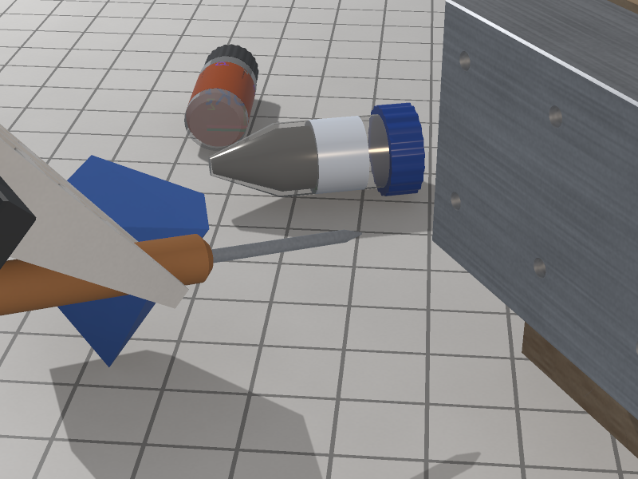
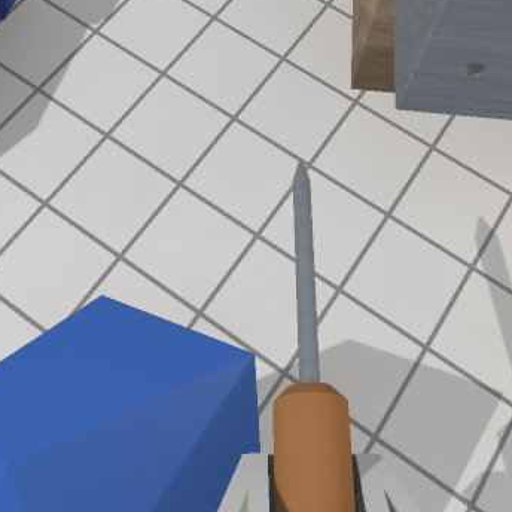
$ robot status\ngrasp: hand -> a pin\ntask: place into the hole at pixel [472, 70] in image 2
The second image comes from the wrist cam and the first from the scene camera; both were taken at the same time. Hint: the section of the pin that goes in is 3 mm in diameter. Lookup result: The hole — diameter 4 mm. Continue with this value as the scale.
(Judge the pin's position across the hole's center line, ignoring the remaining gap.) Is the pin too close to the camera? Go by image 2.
No.
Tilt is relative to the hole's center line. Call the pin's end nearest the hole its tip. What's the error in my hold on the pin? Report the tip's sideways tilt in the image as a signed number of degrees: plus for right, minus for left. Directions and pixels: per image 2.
-5.3°
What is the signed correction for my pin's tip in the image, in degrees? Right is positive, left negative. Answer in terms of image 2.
5.3°
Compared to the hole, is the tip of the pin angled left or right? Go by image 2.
Left.
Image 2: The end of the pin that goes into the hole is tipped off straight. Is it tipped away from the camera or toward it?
away
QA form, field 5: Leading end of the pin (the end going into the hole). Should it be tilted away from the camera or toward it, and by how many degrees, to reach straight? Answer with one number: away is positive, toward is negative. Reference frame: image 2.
-5.4°
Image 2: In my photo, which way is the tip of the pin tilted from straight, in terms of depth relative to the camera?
Away from the camera
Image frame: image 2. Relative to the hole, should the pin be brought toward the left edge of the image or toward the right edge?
It should be brought toward the right edge.
